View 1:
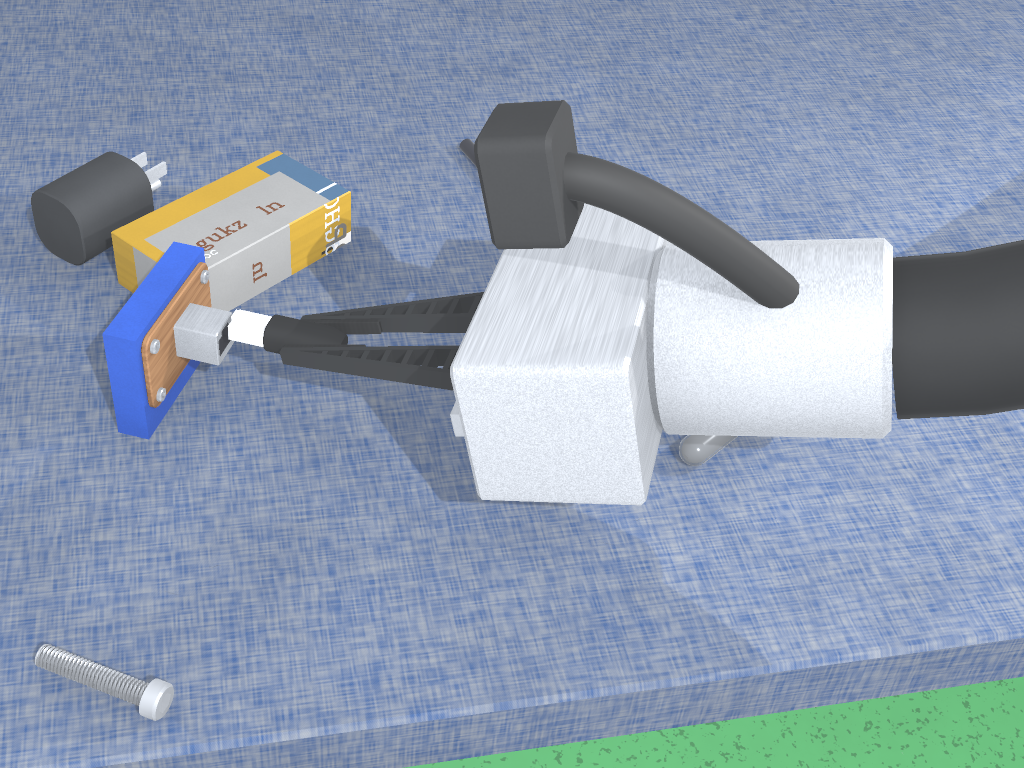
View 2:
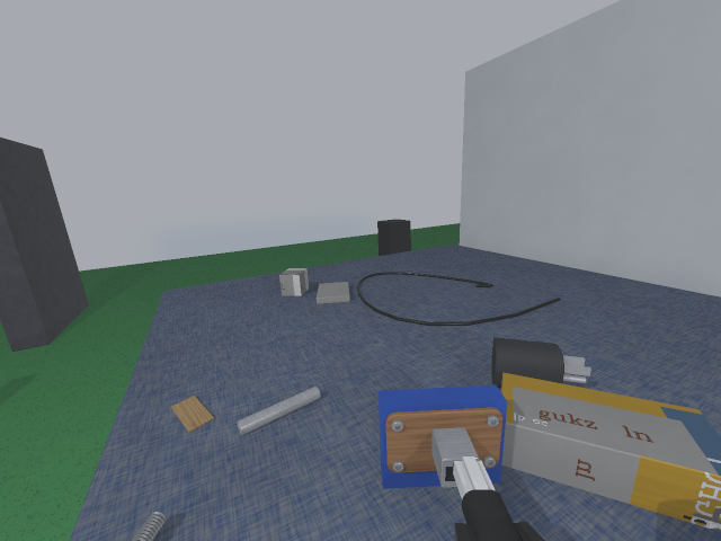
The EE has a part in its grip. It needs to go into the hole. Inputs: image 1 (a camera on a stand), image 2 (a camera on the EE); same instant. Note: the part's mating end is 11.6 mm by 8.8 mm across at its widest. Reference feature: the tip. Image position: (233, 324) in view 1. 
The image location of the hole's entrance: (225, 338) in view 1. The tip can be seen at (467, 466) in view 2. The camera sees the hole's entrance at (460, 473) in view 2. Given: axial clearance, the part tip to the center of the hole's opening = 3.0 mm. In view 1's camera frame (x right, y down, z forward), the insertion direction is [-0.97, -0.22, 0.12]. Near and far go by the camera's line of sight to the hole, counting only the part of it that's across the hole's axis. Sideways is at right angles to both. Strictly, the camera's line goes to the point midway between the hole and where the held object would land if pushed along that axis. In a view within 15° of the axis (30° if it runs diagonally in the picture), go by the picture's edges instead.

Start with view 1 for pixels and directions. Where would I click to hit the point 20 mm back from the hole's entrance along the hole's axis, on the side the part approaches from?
(273, 349)

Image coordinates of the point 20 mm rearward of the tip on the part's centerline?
(281, 335)

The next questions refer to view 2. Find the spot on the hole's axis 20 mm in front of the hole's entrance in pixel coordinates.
(477, 520)

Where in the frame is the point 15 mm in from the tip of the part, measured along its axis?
(480, 501)

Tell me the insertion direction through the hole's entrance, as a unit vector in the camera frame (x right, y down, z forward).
[-0.01, -0.26, 0.97]

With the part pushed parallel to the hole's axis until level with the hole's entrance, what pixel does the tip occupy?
(464, 460)

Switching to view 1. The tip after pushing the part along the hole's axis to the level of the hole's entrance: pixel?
(226, 322)

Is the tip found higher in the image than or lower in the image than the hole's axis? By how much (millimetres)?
6.3 mm higher

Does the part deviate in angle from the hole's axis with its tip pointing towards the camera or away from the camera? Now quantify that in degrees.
0 degrees

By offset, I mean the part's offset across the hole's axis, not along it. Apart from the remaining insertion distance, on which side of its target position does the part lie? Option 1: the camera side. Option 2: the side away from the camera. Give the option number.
1

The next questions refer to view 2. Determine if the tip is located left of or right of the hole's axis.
Right
